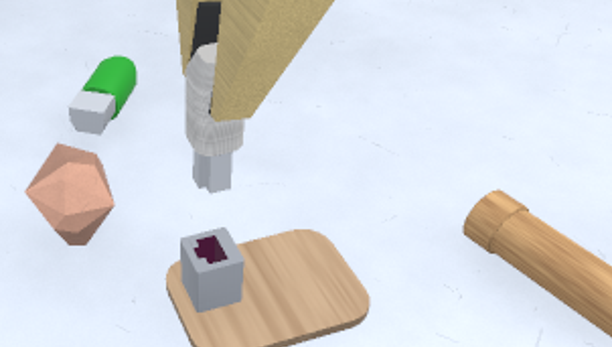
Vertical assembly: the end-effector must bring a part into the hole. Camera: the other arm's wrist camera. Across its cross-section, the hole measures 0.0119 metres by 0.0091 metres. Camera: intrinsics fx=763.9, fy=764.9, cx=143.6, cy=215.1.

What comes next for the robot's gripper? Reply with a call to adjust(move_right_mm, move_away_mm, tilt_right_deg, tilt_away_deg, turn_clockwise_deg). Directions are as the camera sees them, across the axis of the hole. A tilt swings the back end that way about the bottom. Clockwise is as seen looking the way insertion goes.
adjust(0.1, 0.0, 0, 0, 0)
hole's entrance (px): (211, 249)
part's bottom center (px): (213, 180)
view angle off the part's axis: 50°
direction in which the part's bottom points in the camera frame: [0.04, 0.73, 0.68]
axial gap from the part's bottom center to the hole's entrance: 29.3 mm
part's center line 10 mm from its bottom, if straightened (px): (213, 153)
